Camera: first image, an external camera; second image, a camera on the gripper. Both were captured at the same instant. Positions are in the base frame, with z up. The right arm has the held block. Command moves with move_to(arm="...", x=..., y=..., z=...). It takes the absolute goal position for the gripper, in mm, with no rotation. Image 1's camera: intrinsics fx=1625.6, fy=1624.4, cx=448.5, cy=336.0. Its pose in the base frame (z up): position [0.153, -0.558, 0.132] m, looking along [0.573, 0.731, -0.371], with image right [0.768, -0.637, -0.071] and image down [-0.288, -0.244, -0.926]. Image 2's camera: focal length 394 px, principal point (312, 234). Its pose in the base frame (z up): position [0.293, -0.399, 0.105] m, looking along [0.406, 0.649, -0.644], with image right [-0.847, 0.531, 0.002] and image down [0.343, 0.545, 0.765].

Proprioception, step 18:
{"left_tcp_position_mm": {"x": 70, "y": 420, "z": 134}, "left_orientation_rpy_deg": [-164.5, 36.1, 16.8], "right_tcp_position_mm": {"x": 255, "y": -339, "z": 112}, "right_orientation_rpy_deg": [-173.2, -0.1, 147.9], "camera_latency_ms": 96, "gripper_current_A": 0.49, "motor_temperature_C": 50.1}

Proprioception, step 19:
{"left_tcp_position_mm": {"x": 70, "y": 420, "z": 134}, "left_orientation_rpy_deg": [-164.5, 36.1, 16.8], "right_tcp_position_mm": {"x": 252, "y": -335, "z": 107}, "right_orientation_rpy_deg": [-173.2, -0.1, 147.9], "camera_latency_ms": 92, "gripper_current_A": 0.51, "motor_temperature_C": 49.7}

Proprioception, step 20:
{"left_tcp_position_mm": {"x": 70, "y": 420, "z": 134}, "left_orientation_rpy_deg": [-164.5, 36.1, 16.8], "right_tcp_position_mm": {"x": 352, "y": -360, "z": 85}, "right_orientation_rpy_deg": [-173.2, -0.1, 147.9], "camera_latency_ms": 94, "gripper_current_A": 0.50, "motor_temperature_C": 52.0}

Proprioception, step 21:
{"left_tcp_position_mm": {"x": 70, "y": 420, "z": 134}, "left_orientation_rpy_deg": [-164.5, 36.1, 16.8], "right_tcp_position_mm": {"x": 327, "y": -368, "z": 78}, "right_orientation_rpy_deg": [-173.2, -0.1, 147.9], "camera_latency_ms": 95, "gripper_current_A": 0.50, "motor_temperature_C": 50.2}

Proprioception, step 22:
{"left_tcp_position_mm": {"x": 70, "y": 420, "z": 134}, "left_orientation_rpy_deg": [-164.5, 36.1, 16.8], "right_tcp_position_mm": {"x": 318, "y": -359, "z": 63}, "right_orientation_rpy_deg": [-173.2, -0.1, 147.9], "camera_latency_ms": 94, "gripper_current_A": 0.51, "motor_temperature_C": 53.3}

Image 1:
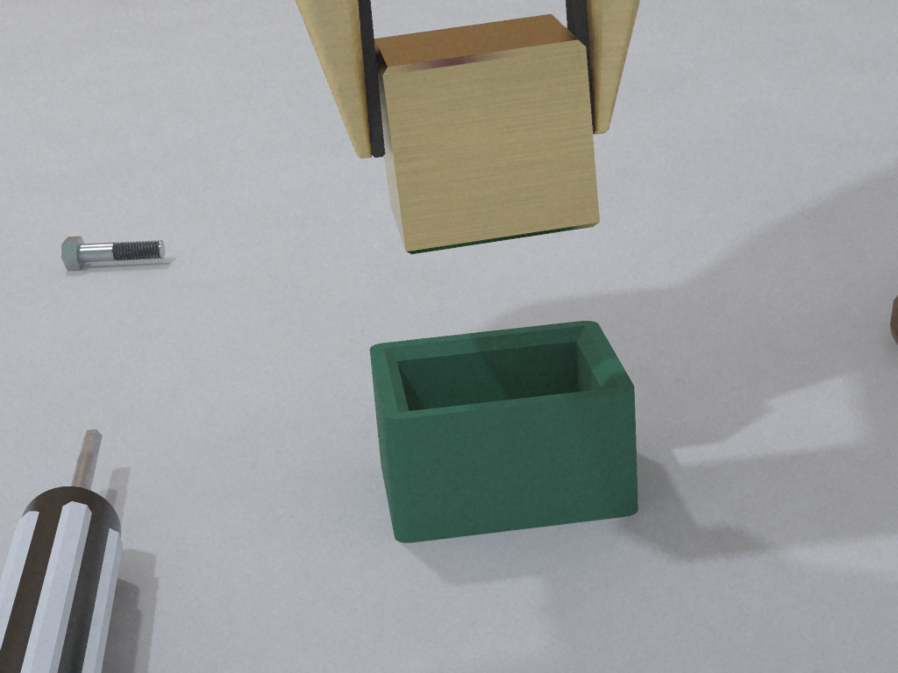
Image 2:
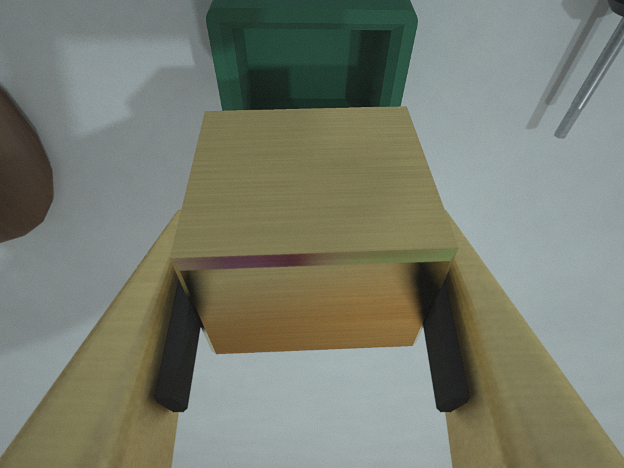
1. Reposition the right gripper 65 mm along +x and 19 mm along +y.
move_to(arm="right", x=383, y=-340, z=63)
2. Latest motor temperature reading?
53.3 C
